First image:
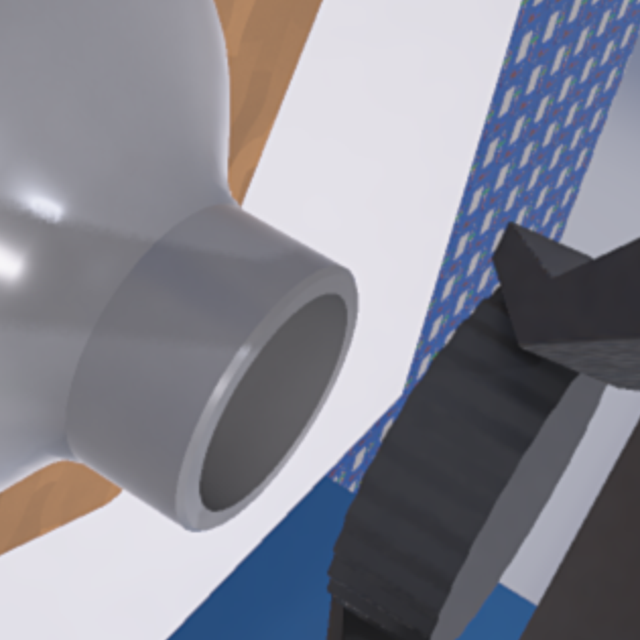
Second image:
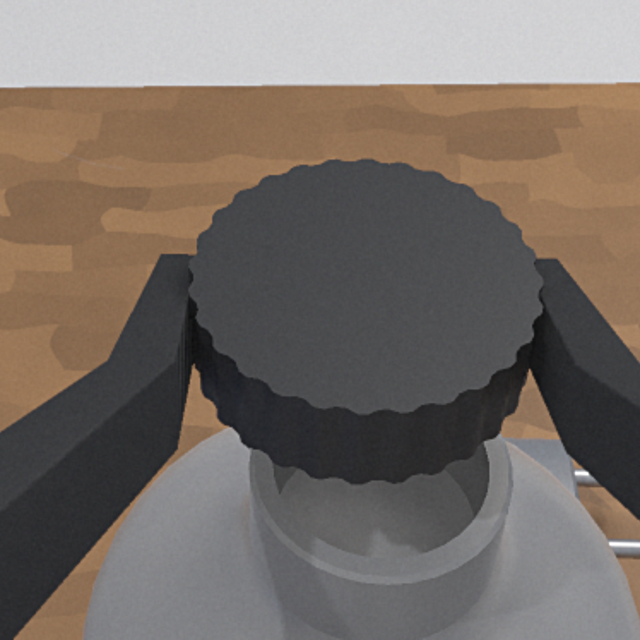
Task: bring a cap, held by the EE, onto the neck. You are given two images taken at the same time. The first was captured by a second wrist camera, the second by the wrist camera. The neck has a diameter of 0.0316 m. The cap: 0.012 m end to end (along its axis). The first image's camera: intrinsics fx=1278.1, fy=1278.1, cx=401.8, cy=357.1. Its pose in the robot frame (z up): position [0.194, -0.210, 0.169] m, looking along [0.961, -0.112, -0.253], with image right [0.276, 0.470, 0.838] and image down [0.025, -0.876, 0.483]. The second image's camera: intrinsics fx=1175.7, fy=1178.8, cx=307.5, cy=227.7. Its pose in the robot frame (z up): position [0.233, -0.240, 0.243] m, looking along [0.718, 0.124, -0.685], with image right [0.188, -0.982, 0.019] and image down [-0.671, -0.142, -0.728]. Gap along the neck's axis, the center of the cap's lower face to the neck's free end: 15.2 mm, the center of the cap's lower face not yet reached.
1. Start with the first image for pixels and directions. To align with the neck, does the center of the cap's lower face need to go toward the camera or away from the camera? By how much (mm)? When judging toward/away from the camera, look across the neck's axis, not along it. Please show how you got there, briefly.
The first image: leading end at (430, 441), neck at (277, 403)
The second image: leading end at (360, 344), neck at (381, 462)
Let g be the gap along the axis, d the offset away from the first image's camera, and s the offset downward in the first image
s ≈ -4.8 mm
In the first image it looks 15.6 mm out along the axis: 0.95 g + 0.32 d + 0.01 s = 15.6
In the second image it looks 12.8 mm out along the axis: 0.58 g + 0.79 d - 0.19 s = 12.8
Solving: g = 15.1 mm, d = 3.9 mm
So: Toward, 3.9 mm
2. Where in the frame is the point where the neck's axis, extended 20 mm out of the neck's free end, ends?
(440, 502)
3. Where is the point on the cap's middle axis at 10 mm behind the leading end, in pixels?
(513, 490)
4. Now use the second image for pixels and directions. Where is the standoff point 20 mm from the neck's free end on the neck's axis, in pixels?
(392, 352)
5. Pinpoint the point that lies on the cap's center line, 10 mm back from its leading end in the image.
(364, 282)
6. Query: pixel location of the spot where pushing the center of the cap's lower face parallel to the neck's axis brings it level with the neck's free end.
(353, 426)
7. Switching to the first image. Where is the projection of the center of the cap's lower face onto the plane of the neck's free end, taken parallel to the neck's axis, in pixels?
(310, 370)
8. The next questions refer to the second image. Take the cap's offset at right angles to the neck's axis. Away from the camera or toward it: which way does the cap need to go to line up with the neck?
toward
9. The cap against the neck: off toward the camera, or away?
away
